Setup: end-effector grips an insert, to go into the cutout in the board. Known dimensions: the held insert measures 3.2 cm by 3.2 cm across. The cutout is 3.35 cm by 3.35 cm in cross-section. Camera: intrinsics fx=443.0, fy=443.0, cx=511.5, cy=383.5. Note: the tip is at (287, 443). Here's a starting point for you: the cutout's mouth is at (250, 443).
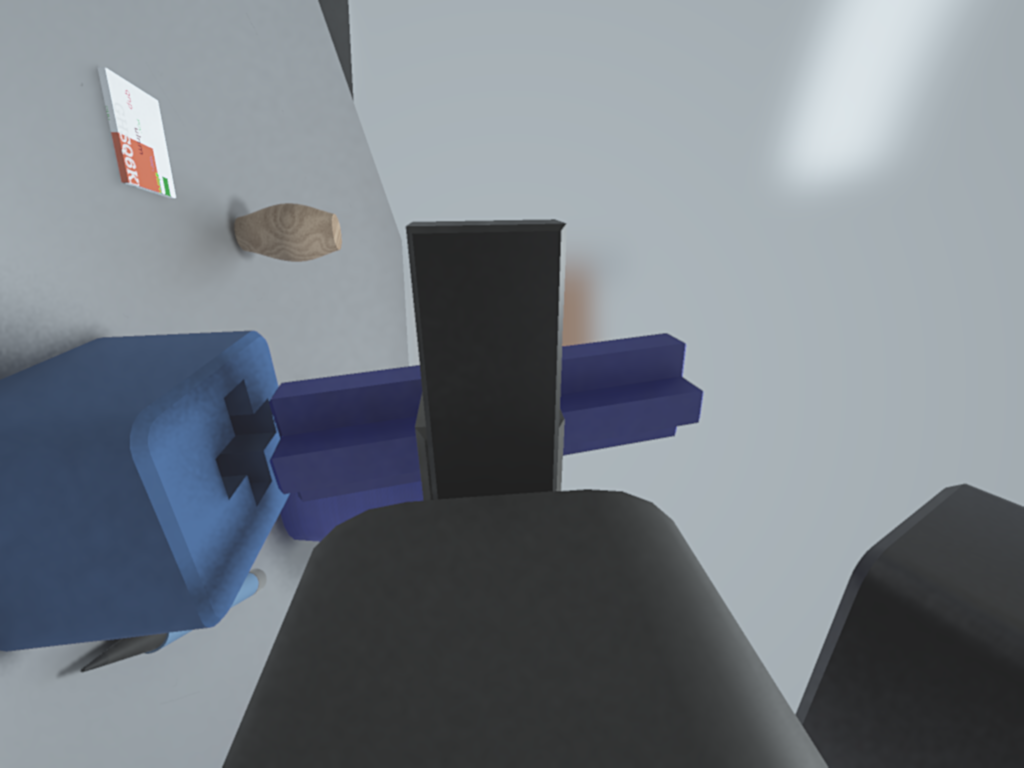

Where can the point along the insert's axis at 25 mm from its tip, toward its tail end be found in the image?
(381, 429)
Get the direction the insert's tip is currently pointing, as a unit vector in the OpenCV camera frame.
[-0.97, 0.14, -0.18]
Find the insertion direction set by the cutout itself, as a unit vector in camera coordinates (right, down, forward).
[-0.99, 0.06, -0.12]
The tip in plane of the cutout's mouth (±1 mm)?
No
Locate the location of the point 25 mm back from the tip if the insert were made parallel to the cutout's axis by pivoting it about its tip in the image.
(381, 437)
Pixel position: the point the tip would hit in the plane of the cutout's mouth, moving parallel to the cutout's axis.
(249, 446)
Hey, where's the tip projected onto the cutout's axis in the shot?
(288, 440)
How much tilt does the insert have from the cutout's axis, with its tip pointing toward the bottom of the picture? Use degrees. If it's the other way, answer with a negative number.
5
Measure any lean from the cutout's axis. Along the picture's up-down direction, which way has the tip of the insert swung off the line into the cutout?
Downward
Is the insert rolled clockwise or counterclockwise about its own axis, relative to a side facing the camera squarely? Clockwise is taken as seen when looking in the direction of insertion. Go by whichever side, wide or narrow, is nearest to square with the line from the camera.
Counterclockwise
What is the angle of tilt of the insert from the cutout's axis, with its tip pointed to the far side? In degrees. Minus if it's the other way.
-3
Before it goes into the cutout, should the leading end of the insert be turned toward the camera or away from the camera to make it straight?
away
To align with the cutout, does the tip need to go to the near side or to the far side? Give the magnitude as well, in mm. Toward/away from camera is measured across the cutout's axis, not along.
0.7 mm to the far side
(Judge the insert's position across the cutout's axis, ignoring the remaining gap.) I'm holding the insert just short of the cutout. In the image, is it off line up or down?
down
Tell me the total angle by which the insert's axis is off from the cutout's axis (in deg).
6
